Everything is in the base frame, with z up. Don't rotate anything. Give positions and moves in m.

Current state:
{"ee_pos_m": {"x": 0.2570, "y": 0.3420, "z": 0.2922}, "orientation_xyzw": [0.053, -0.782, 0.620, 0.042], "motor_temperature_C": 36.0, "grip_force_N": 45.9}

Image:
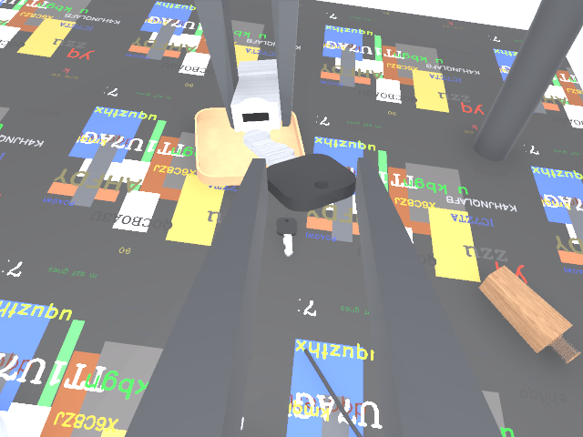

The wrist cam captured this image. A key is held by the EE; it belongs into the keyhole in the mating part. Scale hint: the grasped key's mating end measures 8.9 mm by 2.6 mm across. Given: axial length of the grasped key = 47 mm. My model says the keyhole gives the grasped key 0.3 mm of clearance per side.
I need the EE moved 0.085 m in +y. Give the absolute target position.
{"x": 0.2570, "y": 0.4270, "z": 0.2922}
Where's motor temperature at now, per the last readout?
36.0 C
